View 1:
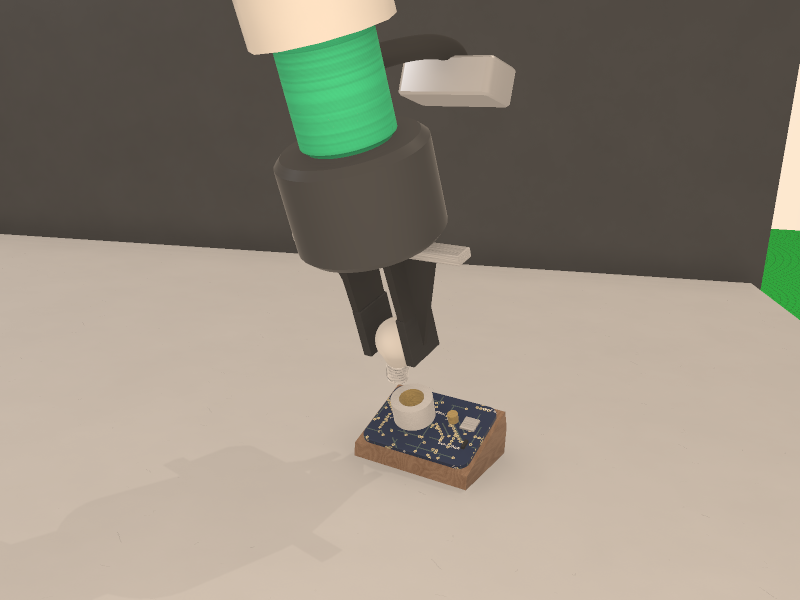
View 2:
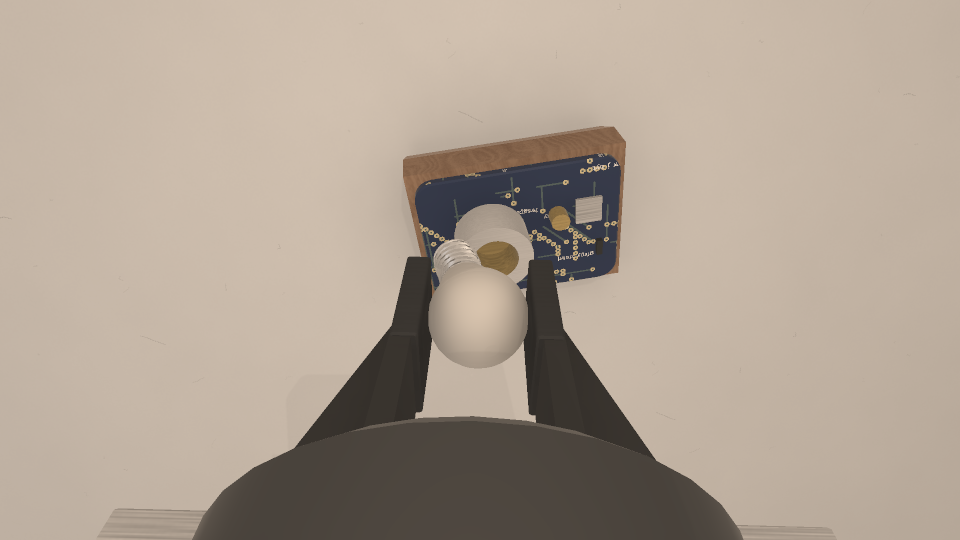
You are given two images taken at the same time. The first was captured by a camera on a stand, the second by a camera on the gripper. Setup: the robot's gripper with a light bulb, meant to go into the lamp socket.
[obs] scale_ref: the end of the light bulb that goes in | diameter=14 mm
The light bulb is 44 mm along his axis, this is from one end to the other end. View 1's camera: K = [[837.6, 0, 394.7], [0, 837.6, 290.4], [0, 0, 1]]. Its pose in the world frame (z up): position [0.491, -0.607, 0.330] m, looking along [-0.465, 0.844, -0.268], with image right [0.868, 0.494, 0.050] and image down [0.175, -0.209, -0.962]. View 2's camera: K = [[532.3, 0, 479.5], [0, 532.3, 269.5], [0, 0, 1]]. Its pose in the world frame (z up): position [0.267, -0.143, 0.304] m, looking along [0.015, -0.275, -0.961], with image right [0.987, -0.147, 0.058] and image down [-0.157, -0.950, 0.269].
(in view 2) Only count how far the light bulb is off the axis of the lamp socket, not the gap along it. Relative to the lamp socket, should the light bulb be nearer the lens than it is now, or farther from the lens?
Farther
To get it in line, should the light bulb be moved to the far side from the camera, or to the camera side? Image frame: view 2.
To the far side from the camera, 8.4 mm.
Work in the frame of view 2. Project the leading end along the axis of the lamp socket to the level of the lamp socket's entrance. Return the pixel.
(453, 246)
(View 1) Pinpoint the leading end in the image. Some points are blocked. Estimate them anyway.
(397, 377)
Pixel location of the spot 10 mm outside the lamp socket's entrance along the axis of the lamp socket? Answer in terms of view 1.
(409, 385)
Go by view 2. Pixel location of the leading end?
(454, 256)
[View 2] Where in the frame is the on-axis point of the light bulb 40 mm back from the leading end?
(487, 340)
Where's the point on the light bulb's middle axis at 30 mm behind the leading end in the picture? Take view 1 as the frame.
(398, 340)
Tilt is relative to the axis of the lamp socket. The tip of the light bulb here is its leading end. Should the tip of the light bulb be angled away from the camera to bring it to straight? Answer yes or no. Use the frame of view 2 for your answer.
no
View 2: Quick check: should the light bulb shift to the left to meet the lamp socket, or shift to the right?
It should shift to the right.
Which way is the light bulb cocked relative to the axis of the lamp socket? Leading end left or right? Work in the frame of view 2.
left
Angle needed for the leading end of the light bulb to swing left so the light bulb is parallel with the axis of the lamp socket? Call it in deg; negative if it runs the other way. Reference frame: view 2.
-8.6
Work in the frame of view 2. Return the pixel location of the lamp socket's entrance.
(496, 260)
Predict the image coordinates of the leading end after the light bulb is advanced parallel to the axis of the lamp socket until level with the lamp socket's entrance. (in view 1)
(398, 384)
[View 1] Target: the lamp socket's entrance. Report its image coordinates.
(411, 397)
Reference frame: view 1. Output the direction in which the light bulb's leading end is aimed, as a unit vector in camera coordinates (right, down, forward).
[-0.01, 0.80, 0.61]
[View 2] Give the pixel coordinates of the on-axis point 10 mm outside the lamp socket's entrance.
(500, 279)
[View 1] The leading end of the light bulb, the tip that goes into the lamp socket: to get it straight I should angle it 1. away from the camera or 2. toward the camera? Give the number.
2
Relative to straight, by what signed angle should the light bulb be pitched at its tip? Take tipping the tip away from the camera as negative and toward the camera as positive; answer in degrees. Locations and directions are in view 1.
+3.4°
